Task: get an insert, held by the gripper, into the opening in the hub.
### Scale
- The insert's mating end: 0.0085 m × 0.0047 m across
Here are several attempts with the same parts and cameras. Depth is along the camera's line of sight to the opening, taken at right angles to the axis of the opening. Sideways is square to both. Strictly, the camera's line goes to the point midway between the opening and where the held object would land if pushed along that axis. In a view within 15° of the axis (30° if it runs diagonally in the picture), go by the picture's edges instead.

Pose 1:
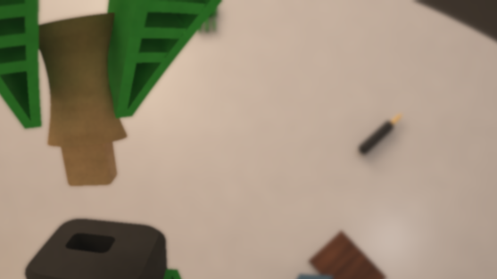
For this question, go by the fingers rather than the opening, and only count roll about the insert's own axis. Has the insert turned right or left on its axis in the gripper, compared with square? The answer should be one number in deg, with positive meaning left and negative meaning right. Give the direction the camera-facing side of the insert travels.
+31
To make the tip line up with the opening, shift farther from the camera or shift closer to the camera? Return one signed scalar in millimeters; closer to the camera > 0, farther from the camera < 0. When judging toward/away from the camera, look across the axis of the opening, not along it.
-2
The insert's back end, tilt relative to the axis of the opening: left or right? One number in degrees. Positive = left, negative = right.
+3
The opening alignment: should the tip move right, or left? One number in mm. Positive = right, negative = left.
-2
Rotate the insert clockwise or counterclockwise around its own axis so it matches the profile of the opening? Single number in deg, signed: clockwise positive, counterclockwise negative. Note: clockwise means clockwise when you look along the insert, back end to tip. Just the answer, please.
+4
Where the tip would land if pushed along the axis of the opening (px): (102, 245)
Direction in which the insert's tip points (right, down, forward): [0.03, 0.86, 0.50]

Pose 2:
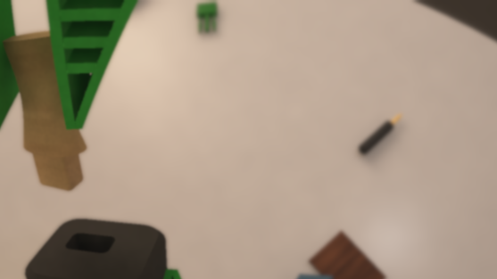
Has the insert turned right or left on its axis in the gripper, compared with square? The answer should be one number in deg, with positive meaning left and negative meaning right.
+26
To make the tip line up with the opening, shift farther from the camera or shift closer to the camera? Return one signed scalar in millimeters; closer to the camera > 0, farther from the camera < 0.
+4
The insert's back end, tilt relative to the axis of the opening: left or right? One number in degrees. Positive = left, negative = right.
+4
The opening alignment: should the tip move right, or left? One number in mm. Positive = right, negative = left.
+4
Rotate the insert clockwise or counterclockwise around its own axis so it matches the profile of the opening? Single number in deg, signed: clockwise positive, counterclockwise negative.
-12
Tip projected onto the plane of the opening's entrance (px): (71, 235)
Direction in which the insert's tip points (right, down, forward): [-0.02, 0.78, 0.62]

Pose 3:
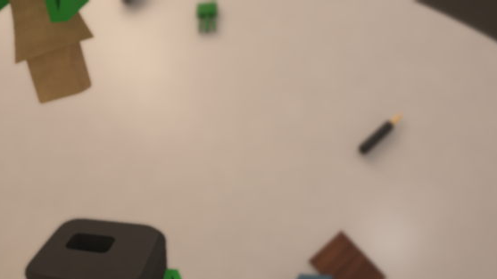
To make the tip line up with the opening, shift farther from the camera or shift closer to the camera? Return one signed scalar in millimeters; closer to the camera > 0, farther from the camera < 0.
-2
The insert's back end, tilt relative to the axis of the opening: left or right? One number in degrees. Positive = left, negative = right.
+12
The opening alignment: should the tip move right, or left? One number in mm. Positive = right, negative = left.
+1
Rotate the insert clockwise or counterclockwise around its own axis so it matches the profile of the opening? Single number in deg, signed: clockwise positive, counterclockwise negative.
0
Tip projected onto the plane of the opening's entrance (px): (87, 248)
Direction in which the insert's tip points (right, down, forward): [0.17, 0.82, 0.55]

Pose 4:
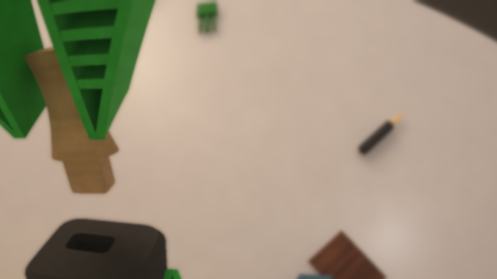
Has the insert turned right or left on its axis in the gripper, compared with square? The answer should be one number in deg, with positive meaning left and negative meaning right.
+4
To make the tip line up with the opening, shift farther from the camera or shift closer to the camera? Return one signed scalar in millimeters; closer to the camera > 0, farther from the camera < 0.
+4
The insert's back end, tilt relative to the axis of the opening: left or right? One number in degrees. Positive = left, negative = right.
+8
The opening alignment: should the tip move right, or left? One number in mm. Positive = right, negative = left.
-2
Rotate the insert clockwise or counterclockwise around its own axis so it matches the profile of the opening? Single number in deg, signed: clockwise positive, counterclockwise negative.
-5
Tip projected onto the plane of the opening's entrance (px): (99, 229)
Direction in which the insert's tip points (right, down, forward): [0.09, 0.80, 0.59]

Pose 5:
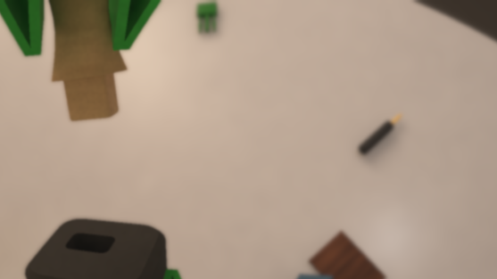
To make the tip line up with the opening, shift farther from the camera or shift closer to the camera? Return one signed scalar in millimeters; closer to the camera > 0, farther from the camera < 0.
+4
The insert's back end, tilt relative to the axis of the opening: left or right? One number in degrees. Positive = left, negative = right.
+5
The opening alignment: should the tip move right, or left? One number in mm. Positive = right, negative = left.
-4
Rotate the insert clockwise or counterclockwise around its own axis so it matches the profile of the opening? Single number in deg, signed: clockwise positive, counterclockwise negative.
-1
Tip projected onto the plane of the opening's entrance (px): (107, 230)
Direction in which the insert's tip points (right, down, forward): [0.06, 0.85, 0.52]

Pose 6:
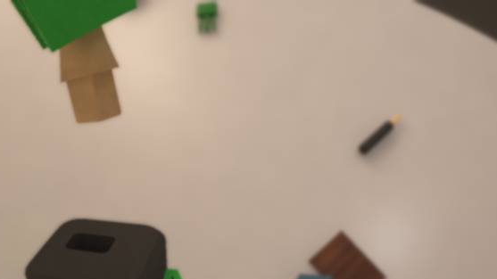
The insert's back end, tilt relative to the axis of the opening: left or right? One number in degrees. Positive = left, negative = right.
+9
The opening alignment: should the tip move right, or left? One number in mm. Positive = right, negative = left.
-4
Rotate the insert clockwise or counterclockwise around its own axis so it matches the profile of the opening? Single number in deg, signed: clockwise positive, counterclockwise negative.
-31
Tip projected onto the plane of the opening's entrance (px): (112, 241)
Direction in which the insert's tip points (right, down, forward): [0.16, 0.88, 0.46]

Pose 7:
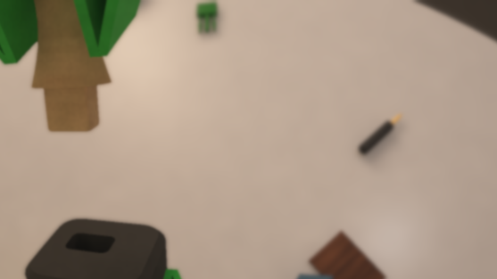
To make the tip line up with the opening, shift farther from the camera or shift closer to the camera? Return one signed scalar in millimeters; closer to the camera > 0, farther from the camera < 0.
0
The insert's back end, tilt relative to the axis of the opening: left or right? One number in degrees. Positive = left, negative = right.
0
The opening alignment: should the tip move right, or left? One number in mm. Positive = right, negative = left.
0
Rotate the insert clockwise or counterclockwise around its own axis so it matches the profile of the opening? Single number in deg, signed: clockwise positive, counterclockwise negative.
0
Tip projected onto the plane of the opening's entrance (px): (90, 242)
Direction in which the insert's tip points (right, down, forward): [-0.04, 0.85, 0.52]

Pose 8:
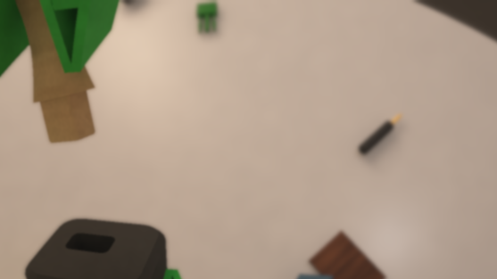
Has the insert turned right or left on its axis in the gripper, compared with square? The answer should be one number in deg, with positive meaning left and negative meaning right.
+20
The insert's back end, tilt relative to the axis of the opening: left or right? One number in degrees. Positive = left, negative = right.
+7
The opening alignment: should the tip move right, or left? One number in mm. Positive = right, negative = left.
0
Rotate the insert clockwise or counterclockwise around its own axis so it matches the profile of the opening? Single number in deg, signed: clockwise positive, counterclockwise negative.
-20
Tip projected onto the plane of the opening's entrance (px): (87, 242)
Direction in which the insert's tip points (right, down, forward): [0.13, 0.89, 0.44]
